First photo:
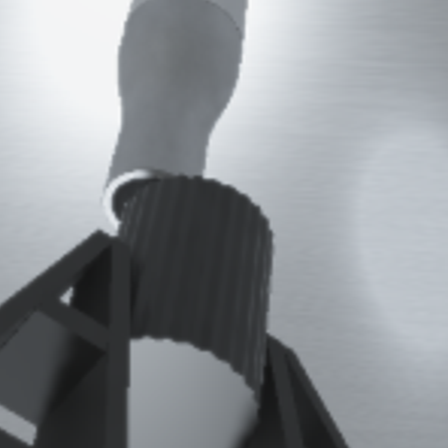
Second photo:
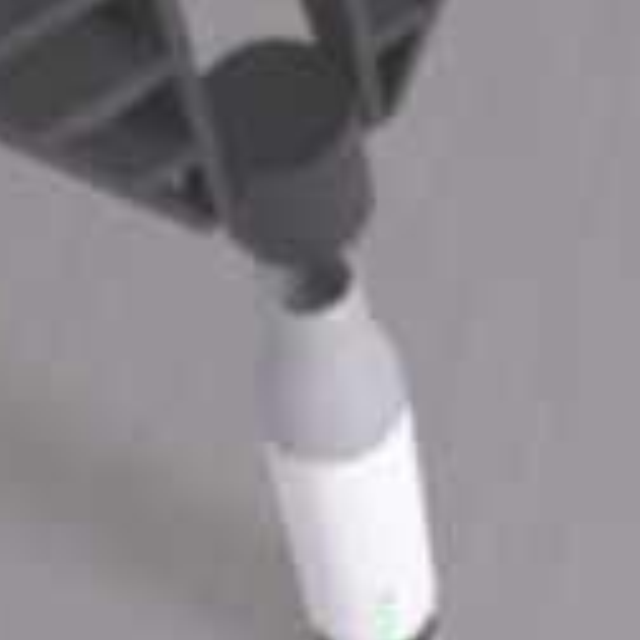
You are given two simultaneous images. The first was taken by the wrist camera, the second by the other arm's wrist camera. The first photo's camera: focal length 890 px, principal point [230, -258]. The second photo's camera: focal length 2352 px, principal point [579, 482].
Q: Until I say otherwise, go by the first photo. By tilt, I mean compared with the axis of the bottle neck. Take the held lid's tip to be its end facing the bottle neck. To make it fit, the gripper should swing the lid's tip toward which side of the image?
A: Left
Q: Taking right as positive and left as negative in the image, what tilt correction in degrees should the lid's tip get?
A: -2°
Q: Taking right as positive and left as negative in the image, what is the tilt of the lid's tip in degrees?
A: 2°
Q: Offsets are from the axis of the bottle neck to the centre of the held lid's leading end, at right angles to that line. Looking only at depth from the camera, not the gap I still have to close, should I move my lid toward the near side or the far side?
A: Toward the far side.
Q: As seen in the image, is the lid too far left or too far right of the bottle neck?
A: Too far right
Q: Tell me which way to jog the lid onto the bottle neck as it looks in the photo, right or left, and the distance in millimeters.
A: Left, 5.6 millimeters
